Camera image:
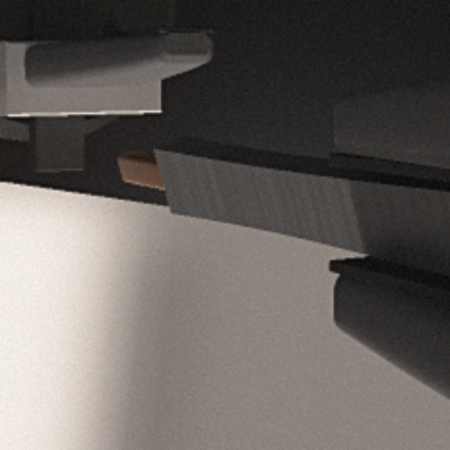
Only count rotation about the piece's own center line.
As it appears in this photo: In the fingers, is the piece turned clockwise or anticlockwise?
anticlockwise
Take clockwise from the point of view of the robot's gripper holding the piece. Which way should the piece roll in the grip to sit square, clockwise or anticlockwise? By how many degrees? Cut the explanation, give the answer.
clockwise, 18°
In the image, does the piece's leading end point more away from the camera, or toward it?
away
